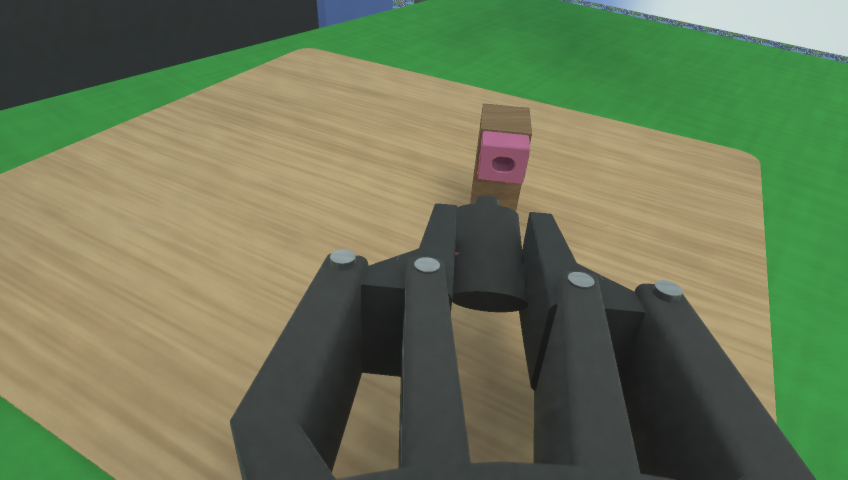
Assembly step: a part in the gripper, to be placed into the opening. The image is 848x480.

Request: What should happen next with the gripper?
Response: Tilt the part's back end 2° to the left, pivoting on its tip. Move the part 4.5 mm to the right. Then slide it straight in.

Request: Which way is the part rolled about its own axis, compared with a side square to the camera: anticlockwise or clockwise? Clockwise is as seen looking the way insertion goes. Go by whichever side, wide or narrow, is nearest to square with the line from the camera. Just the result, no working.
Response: Clockwise
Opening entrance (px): (503, 165)
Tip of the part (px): (486, 201)
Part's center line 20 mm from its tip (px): (487, 247)
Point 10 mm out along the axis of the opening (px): (503, 182)
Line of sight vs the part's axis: 34°
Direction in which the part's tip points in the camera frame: [0.09, -0.63, 0.77]
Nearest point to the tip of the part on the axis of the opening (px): (503, 202)
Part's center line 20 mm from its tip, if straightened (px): (484, 247)
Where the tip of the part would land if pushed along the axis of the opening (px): (488, 164)
